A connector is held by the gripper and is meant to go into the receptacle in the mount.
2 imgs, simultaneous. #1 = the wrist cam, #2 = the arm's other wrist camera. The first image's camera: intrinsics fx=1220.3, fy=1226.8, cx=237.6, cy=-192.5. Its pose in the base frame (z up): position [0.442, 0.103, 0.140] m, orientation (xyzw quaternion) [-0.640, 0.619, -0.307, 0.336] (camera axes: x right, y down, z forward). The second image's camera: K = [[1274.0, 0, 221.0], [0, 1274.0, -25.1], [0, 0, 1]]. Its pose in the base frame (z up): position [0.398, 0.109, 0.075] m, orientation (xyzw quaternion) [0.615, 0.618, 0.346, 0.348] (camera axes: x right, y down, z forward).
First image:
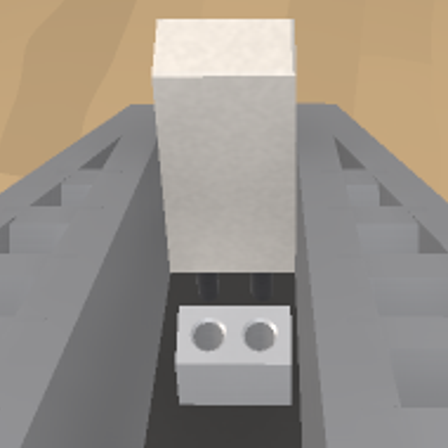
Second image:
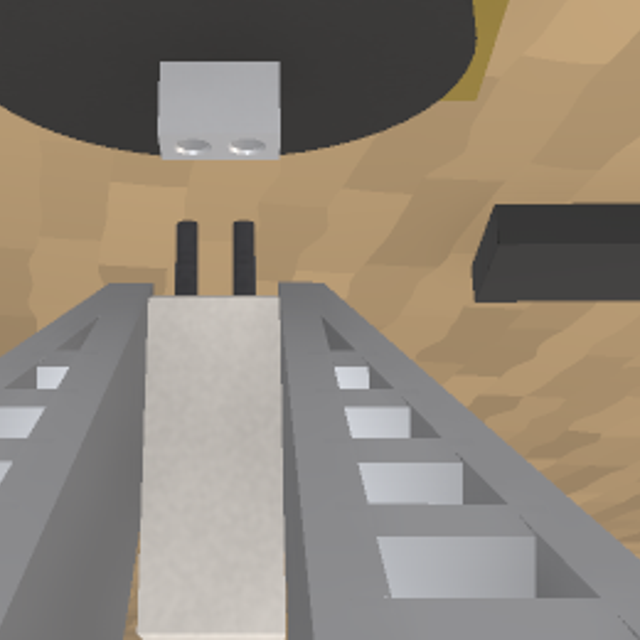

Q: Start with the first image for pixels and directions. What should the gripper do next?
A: It's lined up and straight, so guide it straight in.
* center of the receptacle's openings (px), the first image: (234, 334)
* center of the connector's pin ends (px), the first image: (235, 292)
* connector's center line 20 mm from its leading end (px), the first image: (229, 154)
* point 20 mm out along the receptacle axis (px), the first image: (228, 208)
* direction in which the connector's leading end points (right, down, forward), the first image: [0.02, 0.81, 0.58]
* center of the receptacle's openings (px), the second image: (219, 146)
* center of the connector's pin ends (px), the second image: (215, 224)
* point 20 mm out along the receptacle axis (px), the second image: (218, 363)
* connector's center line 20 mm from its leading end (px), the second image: (214, 457)
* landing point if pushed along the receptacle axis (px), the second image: (216, 145)
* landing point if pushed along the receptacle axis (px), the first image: (237, 337)
